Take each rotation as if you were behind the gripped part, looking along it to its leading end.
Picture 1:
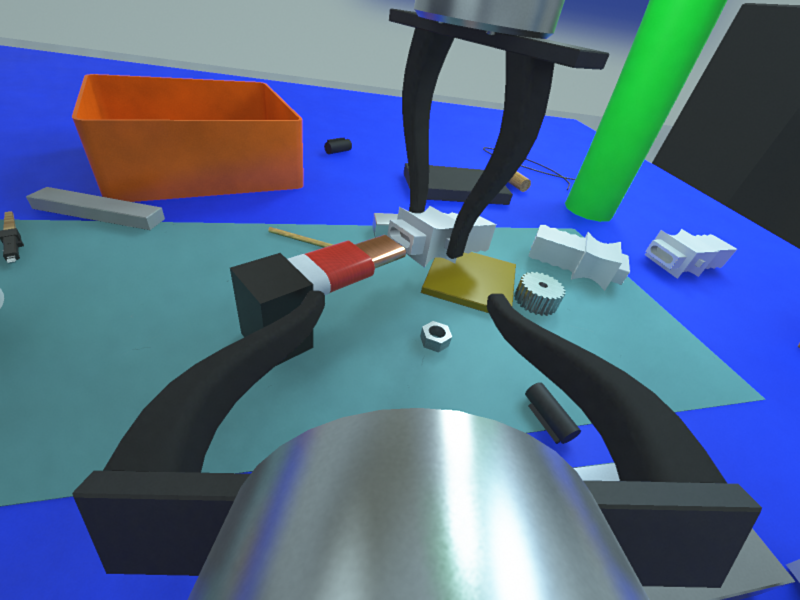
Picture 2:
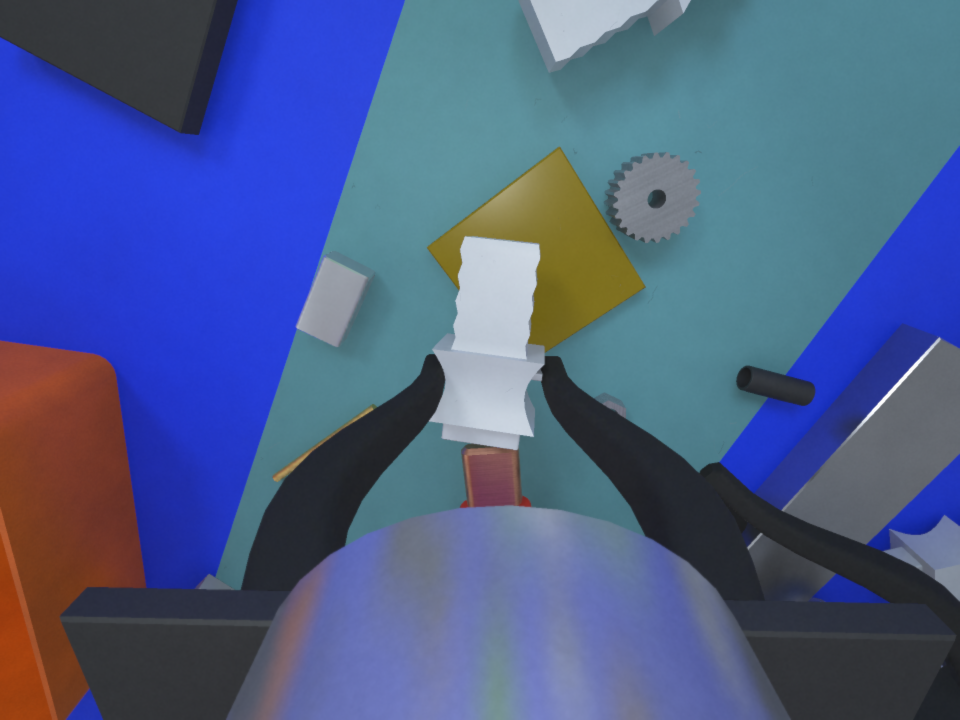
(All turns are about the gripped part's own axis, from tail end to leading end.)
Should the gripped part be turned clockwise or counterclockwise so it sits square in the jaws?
counterclockwise
